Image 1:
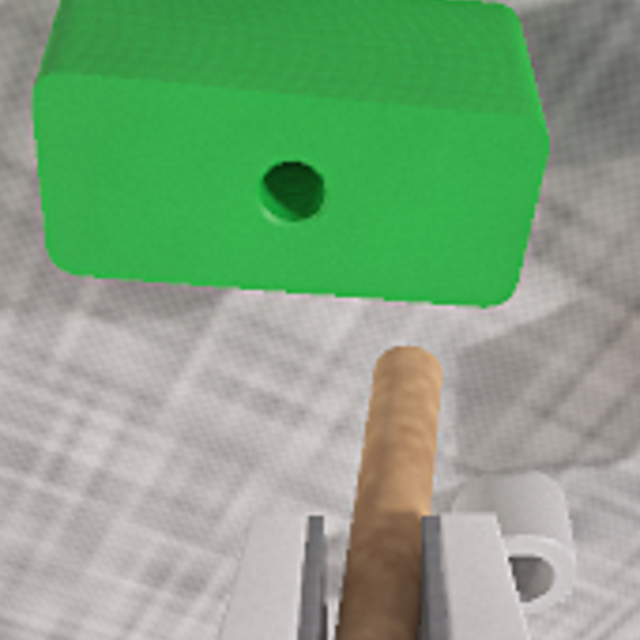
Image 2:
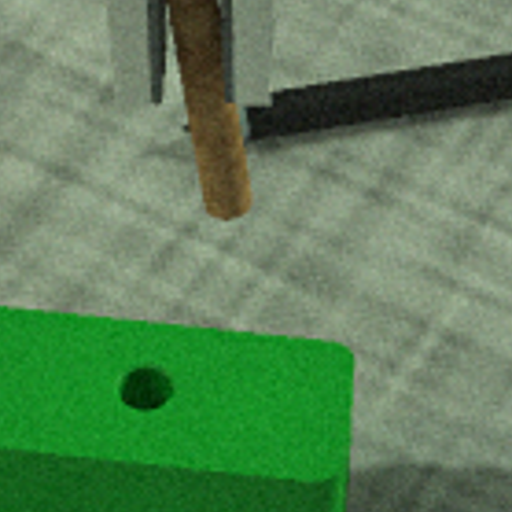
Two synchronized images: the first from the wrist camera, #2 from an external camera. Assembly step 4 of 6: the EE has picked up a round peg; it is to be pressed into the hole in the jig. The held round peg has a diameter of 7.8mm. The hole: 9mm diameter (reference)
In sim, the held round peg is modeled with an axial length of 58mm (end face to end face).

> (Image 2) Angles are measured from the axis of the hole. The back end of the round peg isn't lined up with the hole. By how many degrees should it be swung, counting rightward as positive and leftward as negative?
+7°
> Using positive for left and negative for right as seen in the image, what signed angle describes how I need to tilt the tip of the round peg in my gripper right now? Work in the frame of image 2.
7°
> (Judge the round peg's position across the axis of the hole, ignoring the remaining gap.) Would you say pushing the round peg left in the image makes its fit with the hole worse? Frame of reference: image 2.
No
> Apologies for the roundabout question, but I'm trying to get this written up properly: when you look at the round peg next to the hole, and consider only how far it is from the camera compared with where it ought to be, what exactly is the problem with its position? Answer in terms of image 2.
It's too far from the camera
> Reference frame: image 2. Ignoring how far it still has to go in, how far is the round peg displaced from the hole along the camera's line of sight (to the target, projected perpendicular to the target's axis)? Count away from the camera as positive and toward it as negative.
+2 mm
